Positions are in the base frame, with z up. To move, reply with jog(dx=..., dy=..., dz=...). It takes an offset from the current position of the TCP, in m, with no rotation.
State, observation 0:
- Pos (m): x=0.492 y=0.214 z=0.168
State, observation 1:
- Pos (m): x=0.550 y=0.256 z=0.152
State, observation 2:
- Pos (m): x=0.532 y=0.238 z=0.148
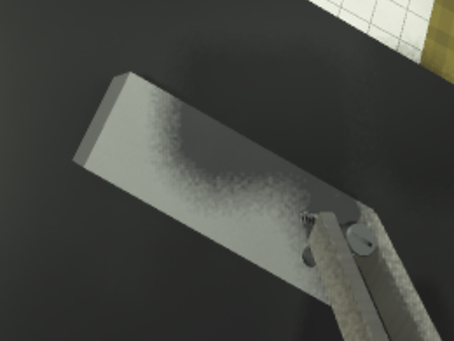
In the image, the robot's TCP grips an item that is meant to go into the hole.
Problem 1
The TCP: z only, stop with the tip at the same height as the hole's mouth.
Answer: jog(dx=0.000, dy=0.000, dz=0.000)

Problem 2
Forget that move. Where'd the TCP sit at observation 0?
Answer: x=0.492 y=0.214 z=0.168
